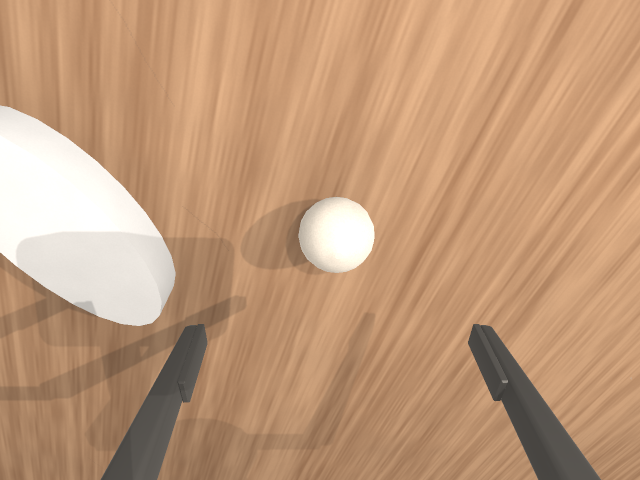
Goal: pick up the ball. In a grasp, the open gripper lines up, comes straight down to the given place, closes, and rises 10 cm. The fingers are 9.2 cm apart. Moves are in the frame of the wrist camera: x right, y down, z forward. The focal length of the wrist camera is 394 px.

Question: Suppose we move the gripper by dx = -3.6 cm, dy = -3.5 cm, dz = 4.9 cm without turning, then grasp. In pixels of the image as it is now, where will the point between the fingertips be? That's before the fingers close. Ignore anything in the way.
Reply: (257, 235)

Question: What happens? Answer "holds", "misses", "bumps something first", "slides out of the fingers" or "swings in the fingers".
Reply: bumps something first

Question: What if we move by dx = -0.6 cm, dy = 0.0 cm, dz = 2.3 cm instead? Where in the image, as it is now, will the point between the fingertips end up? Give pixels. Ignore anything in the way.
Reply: (321, 319)

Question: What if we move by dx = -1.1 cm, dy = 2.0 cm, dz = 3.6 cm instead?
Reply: (310, 359)
